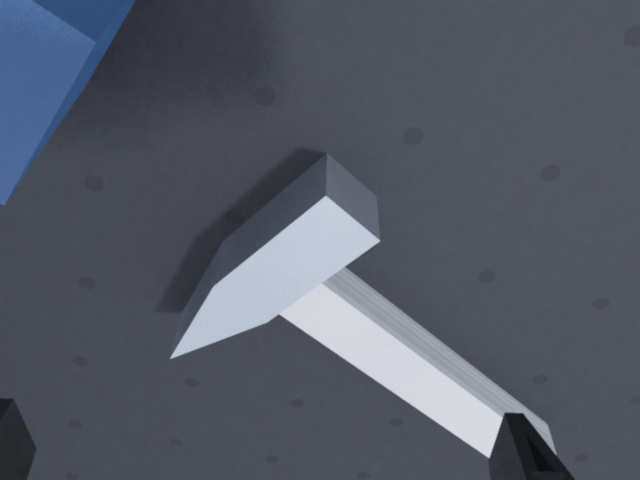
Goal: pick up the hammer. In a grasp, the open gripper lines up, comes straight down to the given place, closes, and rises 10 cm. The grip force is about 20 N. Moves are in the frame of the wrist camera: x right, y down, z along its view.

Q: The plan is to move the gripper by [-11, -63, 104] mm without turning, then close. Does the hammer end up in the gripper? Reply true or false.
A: false
